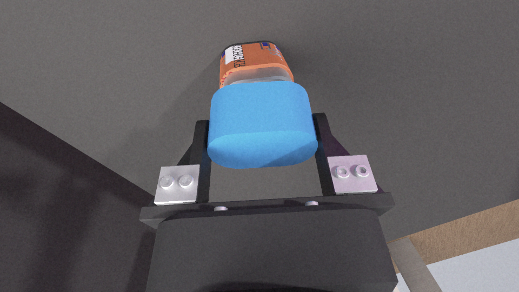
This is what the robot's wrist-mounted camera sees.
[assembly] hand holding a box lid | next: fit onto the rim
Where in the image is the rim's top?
(259, 98)

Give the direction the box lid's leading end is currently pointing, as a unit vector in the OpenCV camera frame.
[-0.04, -0.85, 0.53]

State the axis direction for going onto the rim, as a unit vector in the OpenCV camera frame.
[-0.12, -0.66, 0.74]

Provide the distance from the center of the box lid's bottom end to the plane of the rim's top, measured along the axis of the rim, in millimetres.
23.8

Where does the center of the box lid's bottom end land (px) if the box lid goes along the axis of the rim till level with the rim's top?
(255, 85)

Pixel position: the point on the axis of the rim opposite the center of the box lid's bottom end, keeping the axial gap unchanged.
(264, 118)

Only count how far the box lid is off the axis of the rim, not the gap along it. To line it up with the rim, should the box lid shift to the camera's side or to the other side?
the other side

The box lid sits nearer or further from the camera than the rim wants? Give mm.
Nearer, 10.1 mm.

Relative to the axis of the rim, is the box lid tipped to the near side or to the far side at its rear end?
far side

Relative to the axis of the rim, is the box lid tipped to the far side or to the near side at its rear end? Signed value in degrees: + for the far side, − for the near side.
15

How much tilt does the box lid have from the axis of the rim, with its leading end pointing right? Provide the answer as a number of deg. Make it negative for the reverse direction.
7

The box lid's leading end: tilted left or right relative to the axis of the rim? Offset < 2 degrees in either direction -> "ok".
right

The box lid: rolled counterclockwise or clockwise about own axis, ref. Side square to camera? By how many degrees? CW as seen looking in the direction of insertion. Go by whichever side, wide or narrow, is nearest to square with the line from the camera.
0 degrees

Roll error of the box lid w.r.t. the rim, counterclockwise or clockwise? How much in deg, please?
0 degrees

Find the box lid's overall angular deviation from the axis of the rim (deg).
16
